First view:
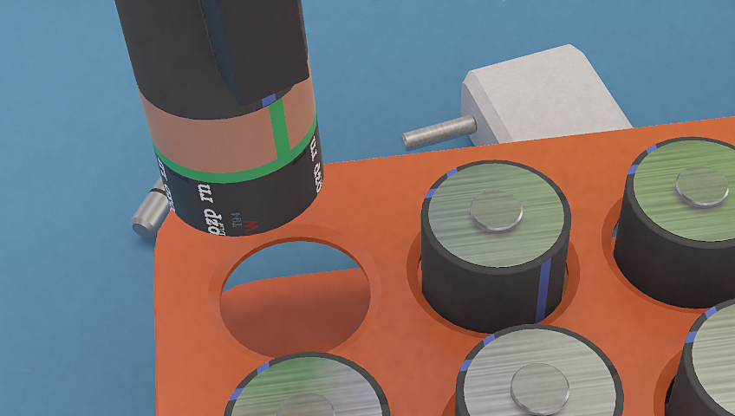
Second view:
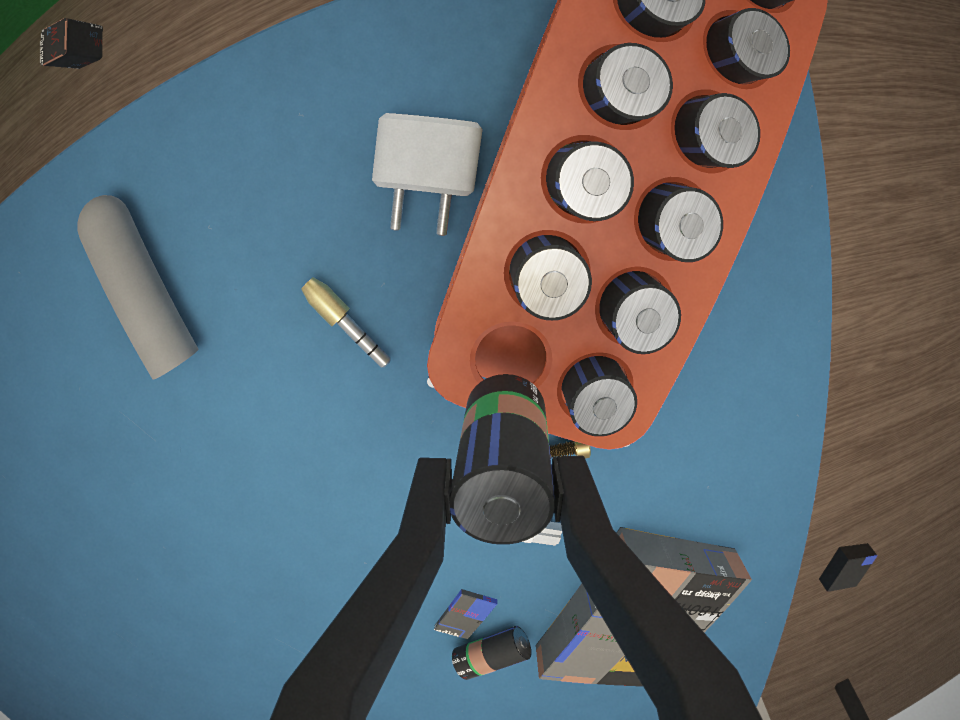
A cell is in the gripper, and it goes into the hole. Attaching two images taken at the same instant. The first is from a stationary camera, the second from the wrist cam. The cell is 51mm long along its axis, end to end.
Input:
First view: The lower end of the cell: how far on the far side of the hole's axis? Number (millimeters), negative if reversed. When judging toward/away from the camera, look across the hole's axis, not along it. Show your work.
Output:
The first view: tip at [245, 179], hole at [294, 291]
The second view: tip at [505, 409], hole at [511, 360]
Let g be the gap along the axis, d the offset away from the first view's camera, and s the offset to the right in the first view
s ≈ -5.4 mm
In the first view it looks 19.2 mm out along the axis: 0.6 g + 0.8 d + 0.02 s = 19.2
In the second view it looks 15.5 mm out along the axis: 0.4 g - 0.41 d - 0.82 s = 15.5
Solving: g = 29.6 mm, d = 1.9 mm
So: +1.9

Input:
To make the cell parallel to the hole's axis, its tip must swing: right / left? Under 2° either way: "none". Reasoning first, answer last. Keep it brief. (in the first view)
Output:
Tip at [245, 179]
10 mm back along its center line: [236, 134]
If it were straight, that would be at [238, 137]
The difference has a component of 1.4 px left
At about 6.37 px/mm, that's 1.4 / 6.37 = 0.2 mm
Its tail end leans asin(0.2 / 10) = 1° that way, so its tip points right
So: none

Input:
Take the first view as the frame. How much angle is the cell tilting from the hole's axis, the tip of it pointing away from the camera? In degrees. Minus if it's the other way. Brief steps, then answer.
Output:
If it were straight, the cell would be seen about 42° from end-on
It's seen about 46° from end-on
Its tail end leans 46 - 42 = 4° away from the camera, so its tip points toward the camera
So: -4
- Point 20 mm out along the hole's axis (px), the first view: [284, 220]
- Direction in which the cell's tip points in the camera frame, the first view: [0.07, 0.69, 0.72]
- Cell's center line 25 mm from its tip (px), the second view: [504, 451]
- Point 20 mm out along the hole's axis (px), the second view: [514, 384]
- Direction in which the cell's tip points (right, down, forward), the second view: [0.06, -0.40, 0.92]
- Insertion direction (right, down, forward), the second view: [0.00, -0.40, 0.92]
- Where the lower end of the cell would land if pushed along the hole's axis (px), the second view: [501, 371]
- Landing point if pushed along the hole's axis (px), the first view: [263, 287]
